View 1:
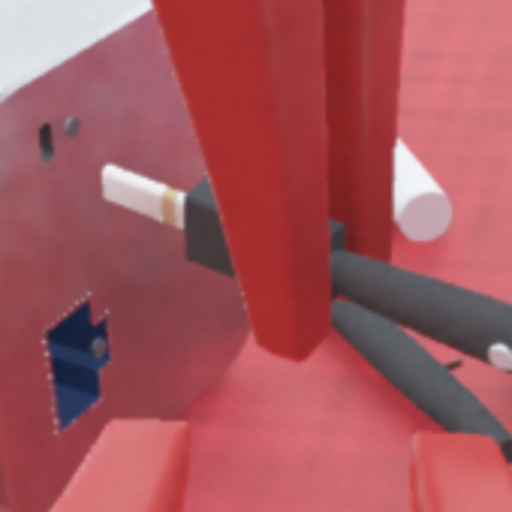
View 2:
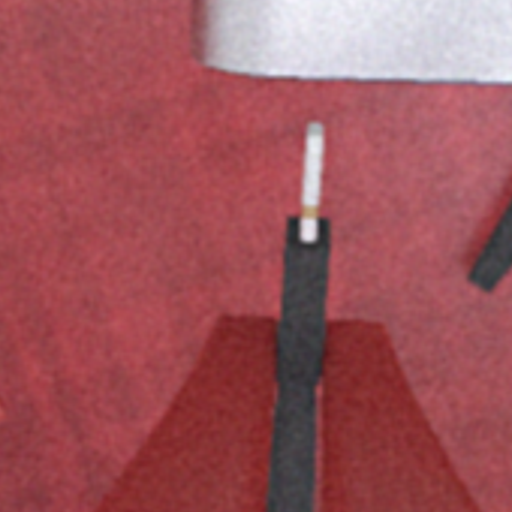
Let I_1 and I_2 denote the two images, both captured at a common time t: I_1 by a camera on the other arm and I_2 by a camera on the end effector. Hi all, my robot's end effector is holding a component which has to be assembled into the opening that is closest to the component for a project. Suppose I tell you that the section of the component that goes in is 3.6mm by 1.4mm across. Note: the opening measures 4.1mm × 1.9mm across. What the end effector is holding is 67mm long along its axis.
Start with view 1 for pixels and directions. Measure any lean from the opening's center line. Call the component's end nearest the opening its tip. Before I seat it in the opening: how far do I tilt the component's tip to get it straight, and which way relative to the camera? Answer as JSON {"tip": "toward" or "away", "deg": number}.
{"tip": "away", "deg": 3}
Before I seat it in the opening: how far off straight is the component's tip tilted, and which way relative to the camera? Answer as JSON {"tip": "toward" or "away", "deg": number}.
{"tip": "toward", "deg": 3}
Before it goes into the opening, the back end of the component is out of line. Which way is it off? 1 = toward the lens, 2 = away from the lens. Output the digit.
2
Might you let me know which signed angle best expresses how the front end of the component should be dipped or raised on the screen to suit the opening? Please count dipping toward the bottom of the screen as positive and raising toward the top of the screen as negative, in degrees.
+6°
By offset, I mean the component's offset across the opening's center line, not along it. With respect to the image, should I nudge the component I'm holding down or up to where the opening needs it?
up
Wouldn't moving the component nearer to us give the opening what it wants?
Yes
